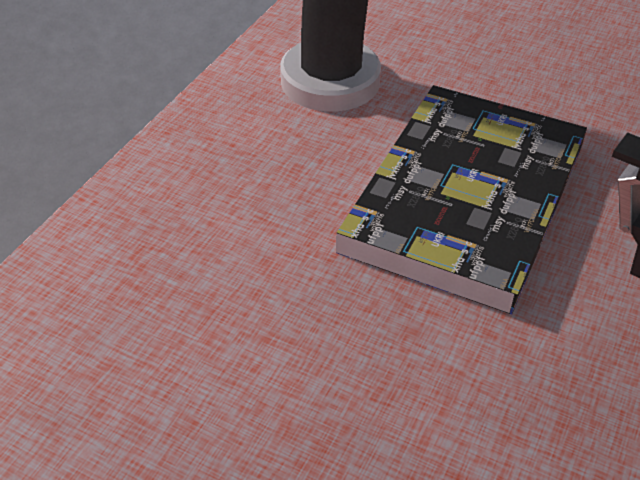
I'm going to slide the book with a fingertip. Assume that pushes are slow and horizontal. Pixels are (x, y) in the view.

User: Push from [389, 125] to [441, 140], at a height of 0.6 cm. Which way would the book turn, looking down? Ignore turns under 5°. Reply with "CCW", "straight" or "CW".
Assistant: CW
